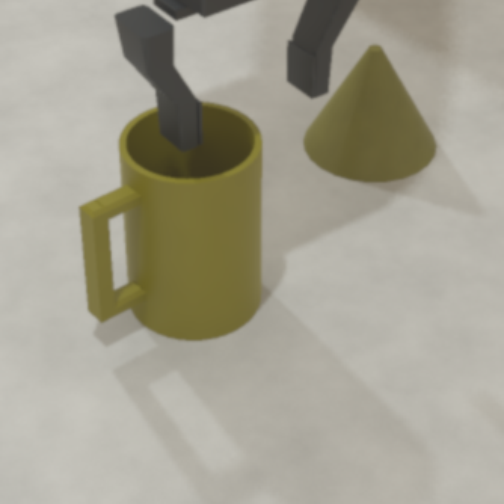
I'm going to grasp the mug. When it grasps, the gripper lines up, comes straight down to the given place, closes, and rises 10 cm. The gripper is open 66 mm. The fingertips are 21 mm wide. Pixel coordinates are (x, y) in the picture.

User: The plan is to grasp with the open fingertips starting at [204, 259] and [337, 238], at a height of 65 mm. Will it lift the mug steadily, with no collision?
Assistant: No.
